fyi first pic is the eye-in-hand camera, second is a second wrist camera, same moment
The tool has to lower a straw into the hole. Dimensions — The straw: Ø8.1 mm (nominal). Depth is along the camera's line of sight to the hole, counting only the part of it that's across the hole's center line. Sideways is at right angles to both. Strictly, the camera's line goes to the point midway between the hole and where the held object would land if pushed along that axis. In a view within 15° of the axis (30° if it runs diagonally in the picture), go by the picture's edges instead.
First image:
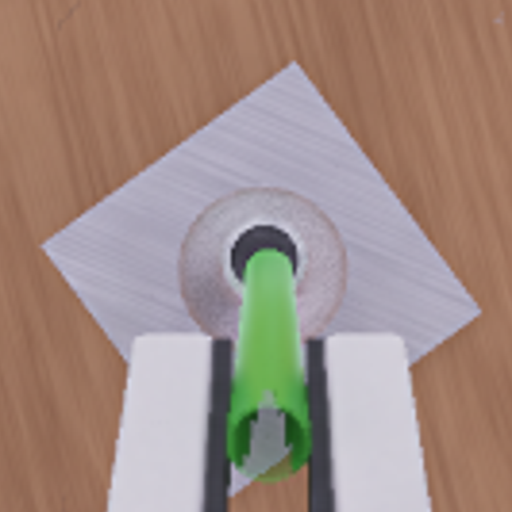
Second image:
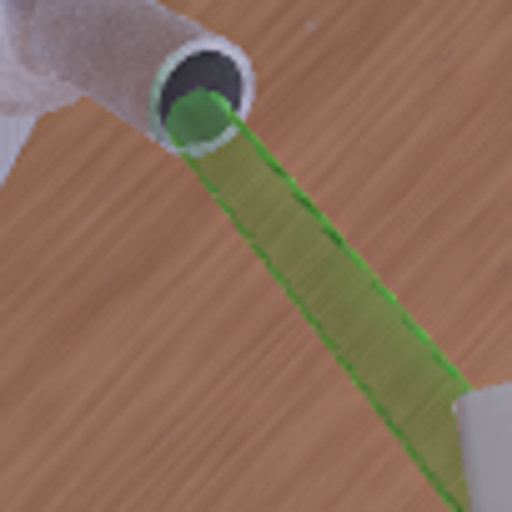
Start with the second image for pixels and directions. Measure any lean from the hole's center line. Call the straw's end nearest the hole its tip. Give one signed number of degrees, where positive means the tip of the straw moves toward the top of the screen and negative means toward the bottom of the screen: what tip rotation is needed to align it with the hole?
-10
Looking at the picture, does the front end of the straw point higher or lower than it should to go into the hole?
higher
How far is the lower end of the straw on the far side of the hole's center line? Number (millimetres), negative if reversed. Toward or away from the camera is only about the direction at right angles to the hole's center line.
-0.8
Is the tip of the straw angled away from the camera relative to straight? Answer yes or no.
yes
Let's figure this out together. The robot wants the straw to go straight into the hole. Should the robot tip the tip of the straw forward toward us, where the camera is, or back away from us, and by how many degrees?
Forward toward us, 7 degrees.
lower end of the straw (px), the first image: [268, 272]
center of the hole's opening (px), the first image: [264, 258]
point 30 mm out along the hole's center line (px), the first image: [265, 247]
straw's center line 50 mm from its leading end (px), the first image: [268, 334]
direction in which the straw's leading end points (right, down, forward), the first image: [0.00, -0.17, 0.99]
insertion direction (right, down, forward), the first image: [-0.01, 0.04, 1.00]
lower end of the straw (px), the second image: [198, 121]
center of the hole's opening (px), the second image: [201, 97]
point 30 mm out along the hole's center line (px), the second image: [347, 186]
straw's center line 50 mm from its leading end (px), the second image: [376, 341]
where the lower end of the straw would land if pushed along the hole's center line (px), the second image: [185, 113]
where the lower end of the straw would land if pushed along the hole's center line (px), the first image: [268, 273]
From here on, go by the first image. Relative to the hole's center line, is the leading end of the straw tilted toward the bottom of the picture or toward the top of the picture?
up
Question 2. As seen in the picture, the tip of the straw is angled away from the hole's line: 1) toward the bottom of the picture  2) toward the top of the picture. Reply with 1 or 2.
2
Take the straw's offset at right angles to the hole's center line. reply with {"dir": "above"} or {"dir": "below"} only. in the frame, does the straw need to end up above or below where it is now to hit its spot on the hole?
{"dir": "above"}
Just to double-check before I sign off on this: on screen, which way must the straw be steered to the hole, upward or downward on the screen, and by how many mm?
Upward, 2.6 mm
